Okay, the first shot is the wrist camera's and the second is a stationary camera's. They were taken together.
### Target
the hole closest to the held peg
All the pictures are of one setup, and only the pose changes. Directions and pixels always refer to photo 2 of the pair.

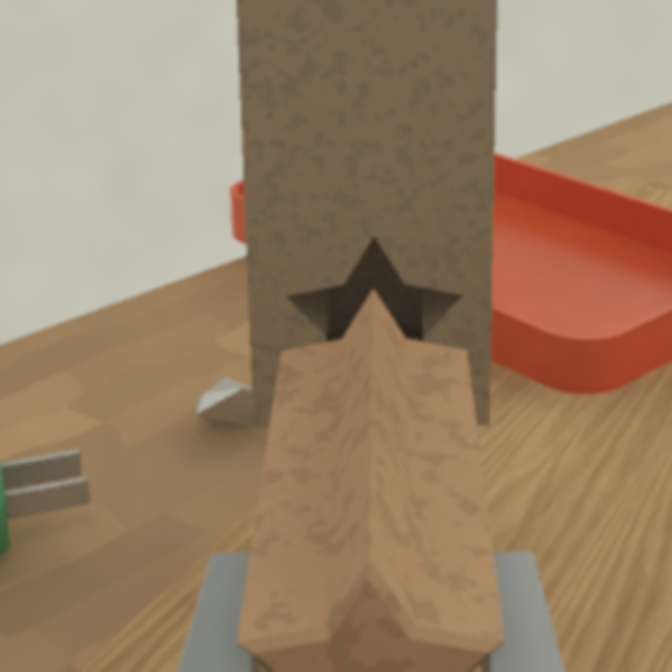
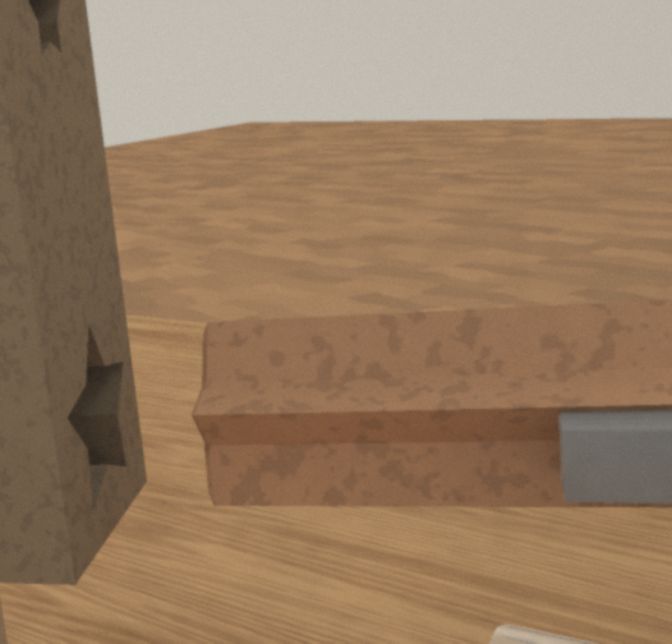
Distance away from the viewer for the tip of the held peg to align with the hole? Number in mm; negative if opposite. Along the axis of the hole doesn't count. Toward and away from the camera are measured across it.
0.0

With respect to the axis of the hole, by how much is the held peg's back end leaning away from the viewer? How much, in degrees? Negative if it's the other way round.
0

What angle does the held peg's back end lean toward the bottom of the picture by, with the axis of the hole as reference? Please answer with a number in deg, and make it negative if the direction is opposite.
0

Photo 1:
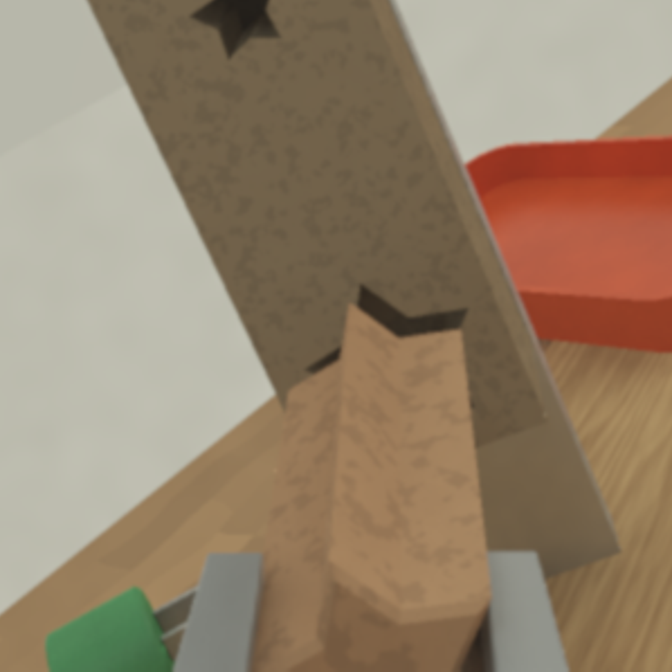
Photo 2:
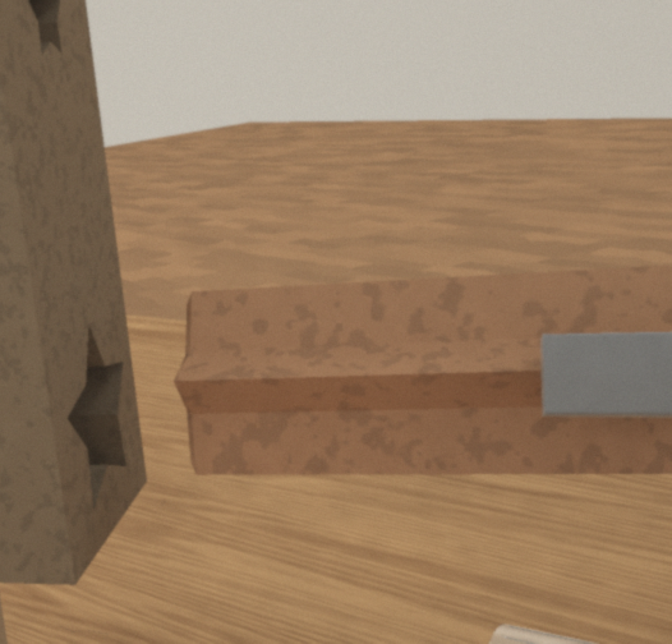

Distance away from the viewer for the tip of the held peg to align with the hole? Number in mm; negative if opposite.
+1.5

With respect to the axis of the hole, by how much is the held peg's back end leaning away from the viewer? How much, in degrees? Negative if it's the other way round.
0

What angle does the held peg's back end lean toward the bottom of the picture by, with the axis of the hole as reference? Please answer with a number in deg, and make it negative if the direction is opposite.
0

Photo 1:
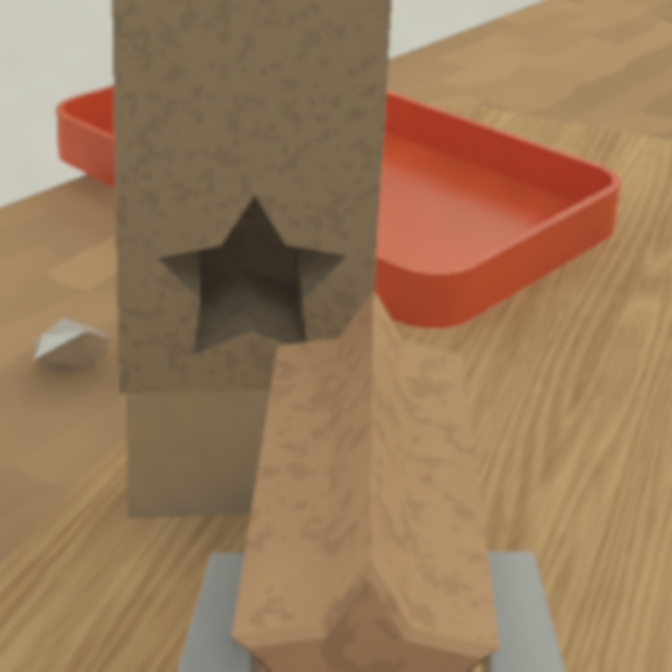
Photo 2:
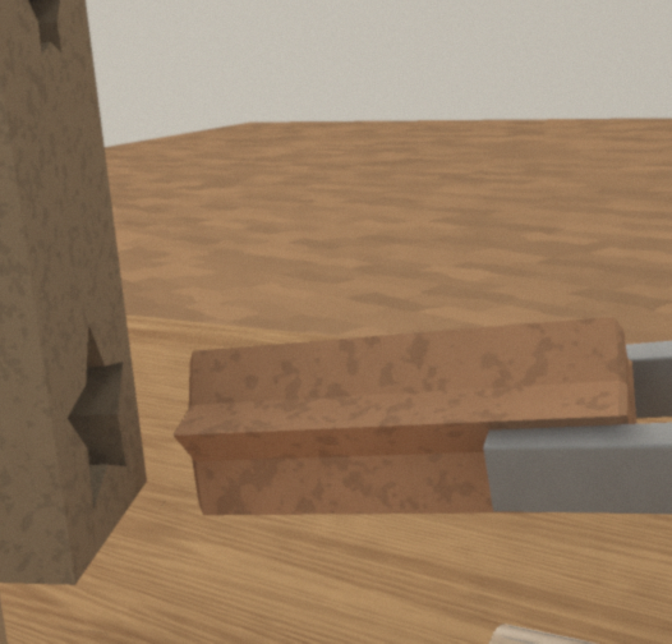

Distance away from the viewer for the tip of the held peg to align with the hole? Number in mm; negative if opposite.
-21.3

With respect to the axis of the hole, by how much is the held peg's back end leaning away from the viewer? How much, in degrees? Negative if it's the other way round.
-9

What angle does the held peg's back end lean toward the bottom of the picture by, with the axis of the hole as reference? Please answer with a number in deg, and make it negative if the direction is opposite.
-2

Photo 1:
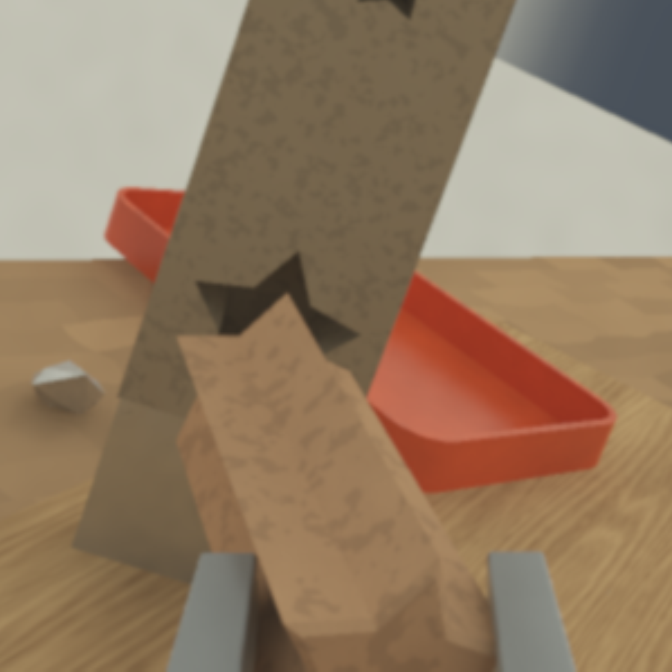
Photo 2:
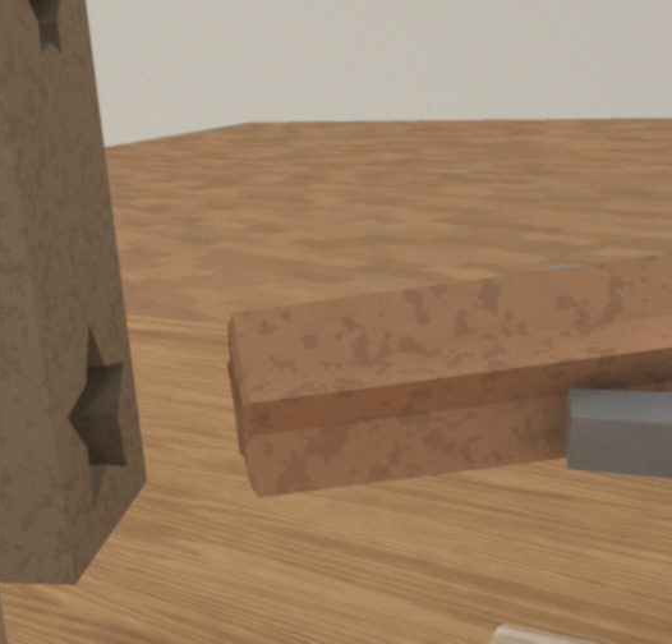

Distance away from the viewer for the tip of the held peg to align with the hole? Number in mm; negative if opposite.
+2.0

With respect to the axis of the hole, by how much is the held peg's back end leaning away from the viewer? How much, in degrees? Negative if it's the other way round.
+16

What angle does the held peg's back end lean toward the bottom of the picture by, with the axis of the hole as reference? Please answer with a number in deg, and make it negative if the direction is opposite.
-6
